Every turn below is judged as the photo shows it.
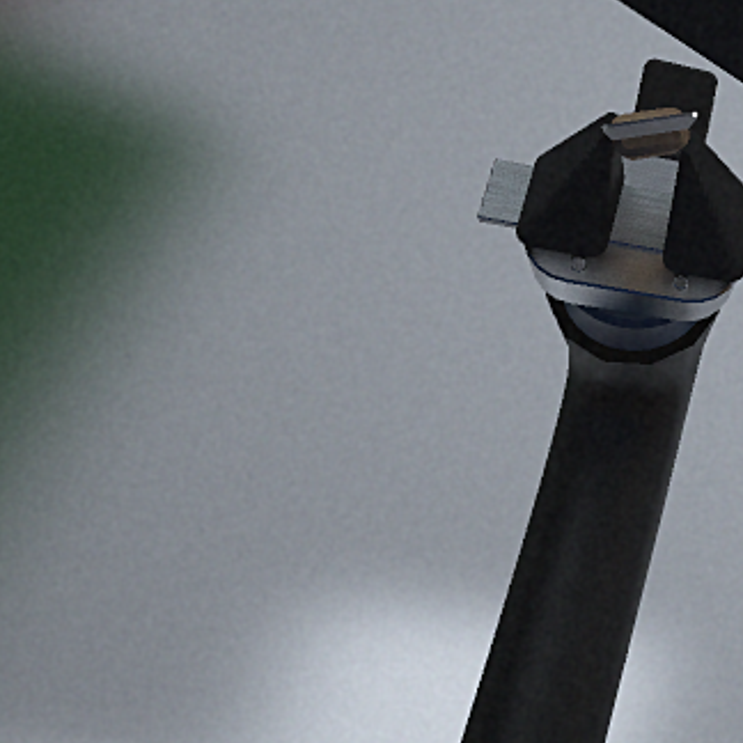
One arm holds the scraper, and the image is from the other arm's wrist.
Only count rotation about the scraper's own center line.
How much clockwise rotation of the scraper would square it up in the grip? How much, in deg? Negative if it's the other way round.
22.7

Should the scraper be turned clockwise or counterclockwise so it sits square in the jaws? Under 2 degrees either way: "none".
clockwise
